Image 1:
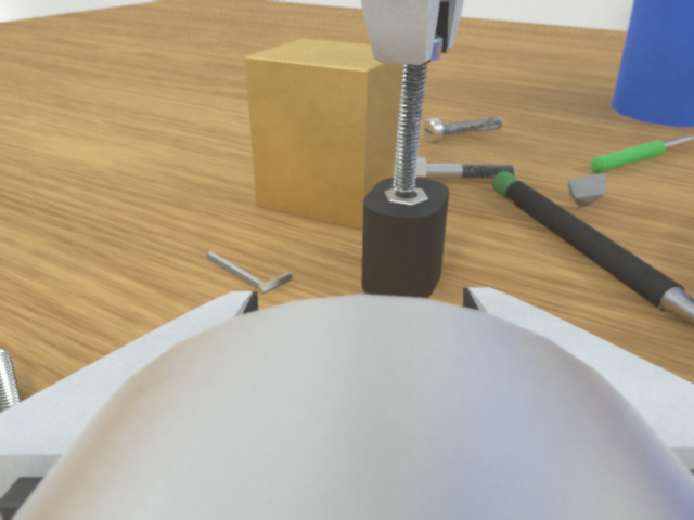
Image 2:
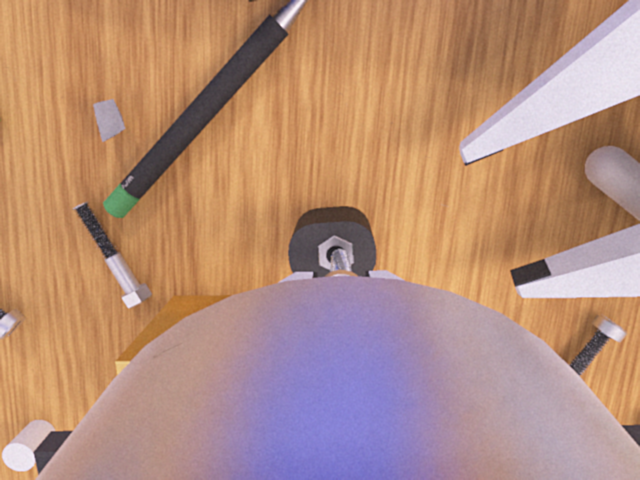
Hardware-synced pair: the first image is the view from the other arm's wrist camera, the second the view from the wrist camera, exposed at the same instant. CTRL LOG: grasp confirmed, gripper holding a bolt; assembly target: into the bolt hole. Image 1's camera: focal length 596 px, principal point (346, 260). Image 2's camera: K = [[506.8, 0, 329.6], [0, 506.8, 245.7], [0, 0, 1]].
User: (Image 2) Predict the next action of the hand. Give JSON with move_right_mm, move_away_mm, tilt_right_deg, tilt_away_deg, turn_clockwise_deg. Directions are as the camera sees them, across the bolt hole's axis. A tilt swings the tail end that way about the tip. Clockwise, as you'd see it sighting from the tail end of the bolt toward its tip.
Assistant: {"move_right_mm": -1.8, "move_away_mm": -0.5, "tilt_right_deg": 0, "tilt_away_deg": 2, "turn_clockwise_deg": 0}
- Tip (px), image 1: (403, 188)
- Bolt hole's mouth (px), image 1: (406, 194)
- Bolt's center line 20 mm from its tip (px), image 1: (408, 133)
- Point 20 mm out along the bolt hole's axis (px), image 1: (409, 140)
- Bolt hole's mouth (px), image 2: (335, 255)
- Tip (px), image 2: (340, 258)
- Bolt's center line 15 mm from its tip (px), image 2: (340, 267)
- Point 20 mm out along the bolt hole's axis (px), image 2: (335, 269)
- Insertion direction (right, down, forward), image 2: [0.01, -0.26, 0.97]
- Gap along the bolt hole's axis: 2.9 mm
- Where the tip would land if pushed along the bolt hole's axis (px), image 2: (340, 256)
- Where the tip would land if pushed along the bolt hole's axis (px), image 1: (403, 195)

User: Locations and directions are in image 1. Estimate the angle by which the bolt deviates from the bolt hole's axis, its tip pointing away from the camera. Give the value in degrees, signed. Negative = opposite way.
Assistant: 1
